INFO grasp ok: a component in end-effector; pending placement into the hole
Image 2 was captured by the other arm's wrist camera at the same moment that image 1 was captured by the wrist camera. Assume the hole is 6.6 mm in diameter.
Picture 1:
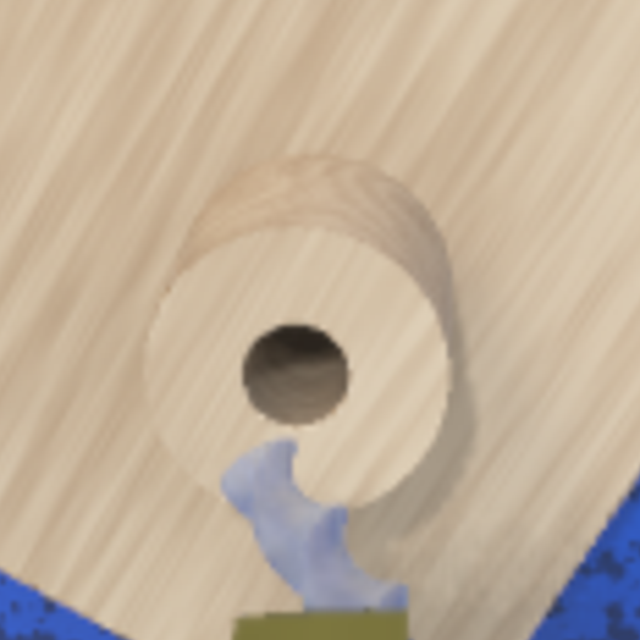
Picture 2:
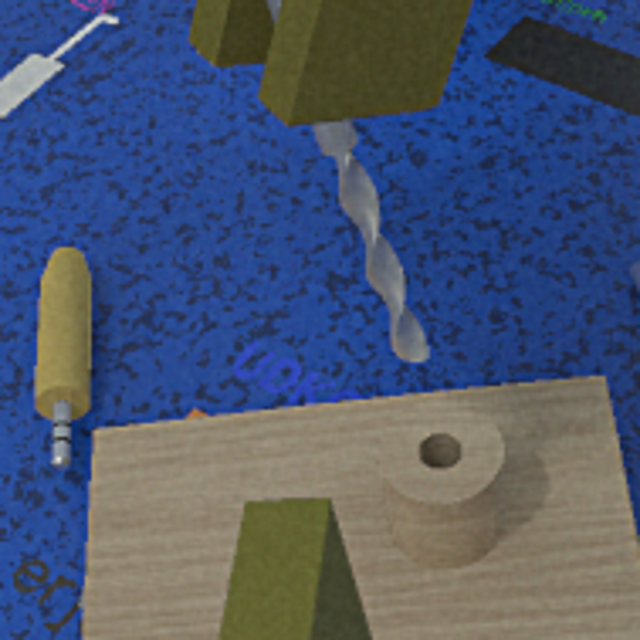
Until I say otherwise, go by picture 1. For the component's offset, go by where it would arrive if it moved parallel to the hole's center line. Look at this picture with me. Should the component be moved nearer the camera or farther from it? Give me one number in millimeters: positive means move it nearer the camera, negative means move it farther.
-3.1 mm
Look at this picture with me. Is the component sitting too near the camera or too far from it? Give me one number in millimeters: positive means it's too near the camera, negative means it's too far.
+3.1 mm
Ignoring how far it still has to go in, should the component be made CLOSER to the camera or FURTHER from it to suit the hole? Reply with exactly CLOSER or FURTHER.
FURTHER
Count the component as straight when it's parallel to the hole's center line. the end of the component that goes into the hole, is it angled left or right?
left
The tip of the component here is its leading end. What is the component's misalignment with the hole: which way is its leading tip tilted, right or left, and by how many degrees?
Left, 15 degrees
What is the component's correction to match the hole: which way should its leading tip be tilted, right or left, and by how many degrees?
Right, 15 degrees
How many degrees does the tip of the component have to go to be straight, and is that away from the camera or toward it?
7°, toward the camera
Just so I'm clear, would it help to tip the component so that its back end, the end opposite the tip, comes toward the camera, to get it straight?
No
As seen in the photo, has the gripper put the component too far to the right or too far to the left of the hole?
It has put it too far to the left.
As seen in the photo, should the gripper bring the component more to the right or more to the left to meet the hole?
It should bring it more to the right.
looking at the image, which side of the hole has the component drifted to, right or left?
left
